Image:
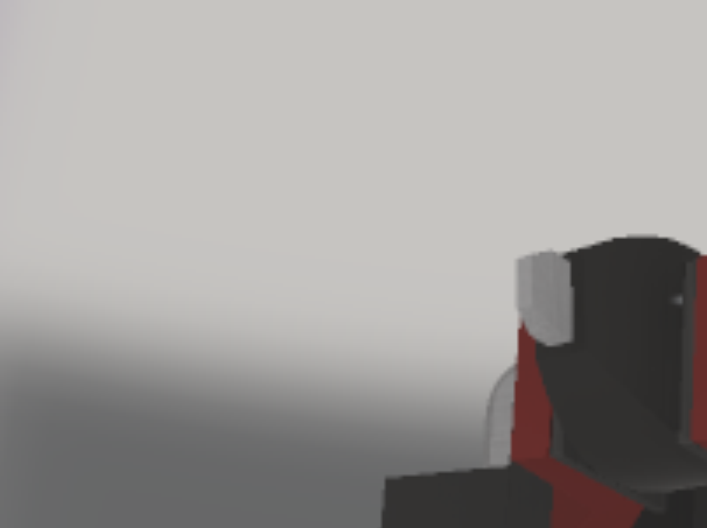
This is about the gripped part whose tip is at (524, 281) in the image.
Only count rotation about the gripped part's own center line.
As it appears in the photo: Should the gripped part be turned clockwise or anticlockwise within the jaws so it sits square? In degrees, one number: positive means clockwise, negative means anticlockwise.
5

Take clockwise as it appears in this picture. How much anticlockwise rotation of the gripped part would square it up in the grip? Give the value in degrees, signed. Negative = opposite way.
-5
